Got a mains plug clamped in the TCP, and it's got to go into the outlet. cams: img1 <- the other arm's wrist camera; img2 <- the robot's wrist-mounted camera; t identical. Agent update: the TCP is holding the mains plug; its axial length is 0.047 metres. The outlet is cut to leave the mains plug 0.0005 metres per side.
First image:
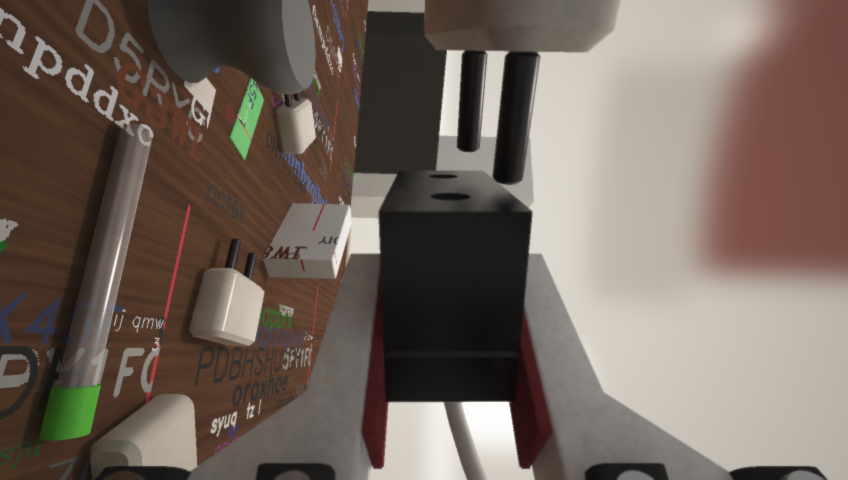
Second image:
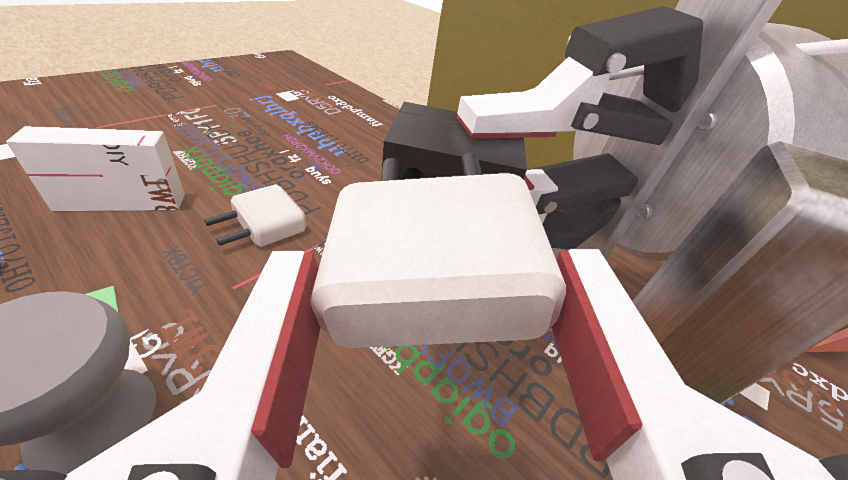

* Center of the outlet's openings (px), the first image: (446, 184)
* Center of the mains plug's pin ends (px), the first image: (484, 163)
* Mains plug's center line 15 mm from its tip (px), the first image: (494, 65)
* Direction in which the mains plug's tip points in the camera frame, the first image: [-0.01, 0.89, 0.46]
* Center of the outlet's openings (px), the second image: (448, 183)
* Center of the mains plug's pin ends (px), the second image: (430, 162)
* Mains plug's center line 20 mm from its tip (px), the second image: (433, 212)
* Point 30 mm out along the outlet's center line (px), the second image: (433, 264)
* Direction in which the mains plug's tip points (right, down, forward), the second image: [-0.01, -0.67, 0.74]
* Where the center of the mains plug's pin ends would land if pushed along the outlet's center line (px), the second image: (432, 156)
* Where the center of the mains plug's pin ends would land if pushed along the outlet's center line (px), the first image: (484, 179)
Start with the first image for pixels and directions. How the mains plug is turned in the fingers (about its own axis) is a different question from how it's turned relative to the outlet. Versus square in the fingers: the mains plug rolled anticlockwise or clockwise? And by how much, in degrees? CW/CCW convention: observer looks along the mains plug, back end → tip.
4.6° anticlockwise
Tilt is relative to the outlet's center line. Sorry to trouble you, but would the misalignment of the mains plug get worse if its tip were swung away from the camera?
Yes
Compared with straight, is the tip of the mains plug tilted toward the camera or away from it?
The tip is tilted 9.4° away from the camera.
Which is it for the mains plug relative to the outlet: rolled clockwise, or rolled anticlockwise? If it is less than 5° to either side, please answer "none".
Anticlockwise
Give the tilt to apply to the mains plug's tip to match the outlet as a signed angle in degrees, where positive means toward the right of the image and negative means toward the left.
+1.9°
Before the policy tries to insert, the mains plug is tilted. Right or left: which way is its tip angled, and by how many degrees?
Left, 1.9 degrees
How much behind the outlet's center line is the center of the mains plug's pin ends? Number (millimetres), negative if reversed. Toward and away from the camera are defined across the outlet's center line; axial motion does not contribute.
6.3
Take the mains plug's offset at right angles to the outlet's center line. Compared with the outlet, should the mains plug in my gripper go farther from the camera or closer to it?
It should go closer to the camera.
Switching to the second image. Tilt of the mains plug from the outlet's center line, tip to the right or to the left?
Left
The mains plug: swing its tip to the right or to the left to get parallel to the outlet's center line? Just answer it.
Right
